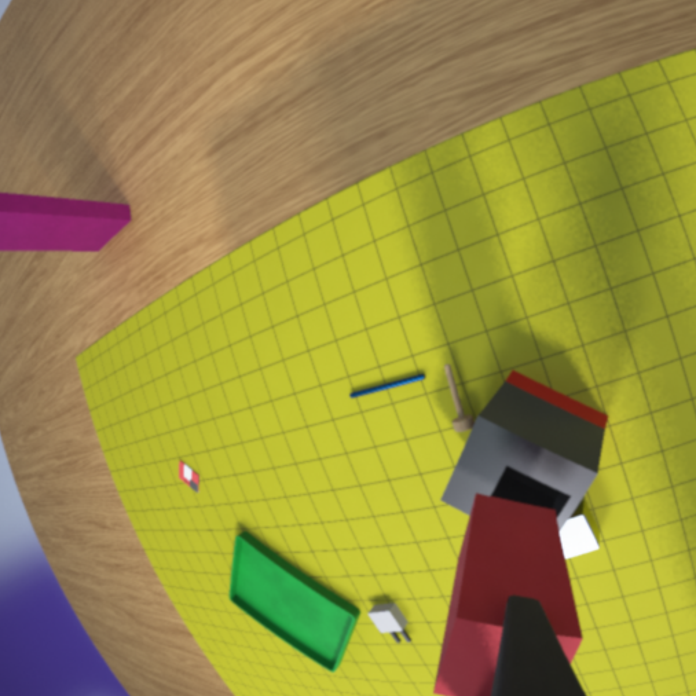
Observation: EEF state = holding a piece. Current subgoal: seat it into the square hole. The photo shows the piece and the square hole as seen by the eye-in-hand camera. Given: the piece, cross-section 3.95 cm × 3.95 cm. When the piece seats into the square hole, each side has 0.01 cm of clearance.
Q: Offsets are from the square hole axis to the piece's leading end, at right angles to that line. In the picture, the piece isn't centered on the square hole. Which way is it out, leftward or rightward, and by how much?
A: Leftward, 3.0 mm
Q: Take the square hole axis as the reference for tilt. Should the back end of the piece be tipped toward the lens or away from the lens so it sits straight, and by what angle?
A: Away from the lens, 14°
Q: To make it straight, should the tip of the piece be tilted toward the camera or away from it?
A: The tip should be tilted 14° toward the camera.
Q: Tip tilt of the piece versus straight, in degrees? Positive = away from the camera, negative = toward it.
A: +14°
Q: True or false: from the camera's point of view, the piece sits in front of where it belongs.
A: True
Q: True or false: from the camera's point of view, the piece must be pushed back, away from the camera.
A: True
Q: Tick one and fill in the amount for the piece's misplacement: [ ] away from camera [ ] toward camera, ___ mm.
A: Toward camera, 5.8 mm
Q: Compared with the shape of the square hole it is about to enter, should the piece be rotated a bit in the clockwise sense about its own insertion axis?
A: Yes
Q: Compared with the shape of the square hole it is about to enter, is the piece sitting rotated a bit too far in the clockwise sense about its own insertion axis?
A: No
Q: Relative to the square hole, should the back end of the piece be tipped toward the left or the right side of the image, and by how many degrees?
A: Toward the left side, 11 degrees
